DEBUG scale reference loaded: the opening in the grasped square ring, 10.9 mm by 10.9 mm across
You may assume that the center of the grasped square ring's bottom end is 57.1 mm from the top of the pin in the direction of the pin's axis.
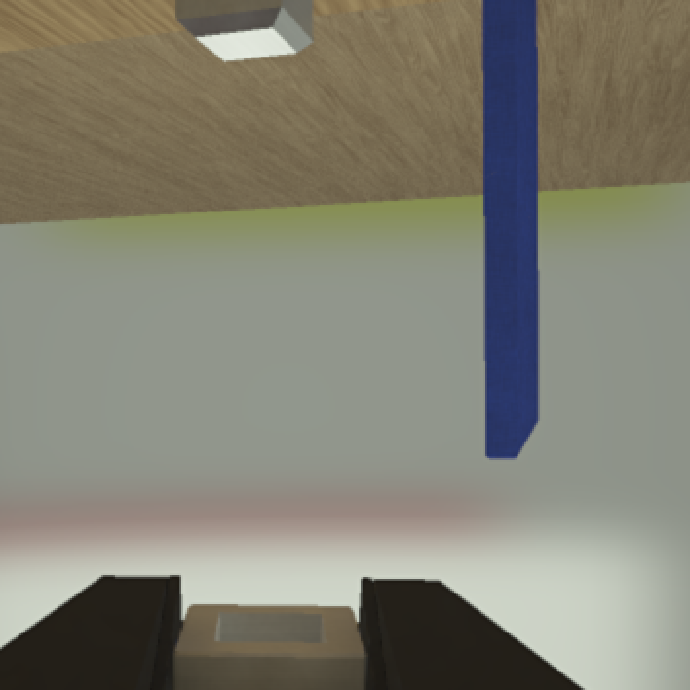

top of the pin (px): [247, 45]
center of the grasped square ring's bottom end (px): [270, 626]
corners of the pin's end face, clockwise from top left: [195, 37], [272, 28], [296, 52], [224, 61]
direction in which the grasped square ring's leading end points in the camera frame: [0.02, -1.00, -0.05]
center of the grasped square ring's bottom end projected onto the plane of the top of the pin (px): [261, 56]

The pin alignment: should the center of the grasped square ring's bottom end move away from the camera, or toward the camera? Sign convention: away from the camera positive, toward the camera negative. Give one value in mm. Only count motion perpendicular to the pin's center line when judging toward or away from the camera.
-3.4

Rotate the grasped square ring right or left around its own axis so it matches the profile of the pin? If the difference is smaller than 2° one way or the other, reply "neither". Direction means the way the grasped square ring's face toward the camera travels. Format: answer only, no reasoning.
left

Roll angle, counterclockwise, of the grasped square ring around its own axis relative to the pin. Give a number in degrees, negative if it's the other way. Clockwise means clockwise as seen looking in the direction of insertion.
-18

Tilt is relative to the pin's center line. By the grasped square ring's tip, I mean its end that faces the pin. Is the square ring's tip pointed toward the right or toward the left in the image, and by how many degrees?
Toward the right, 2°

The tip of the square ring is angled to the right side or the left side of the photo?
It is angled to the right side.

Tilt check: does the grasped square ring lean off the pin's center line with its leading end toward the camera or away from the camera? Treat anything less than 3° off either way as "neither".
neither
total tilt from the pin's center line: 2°
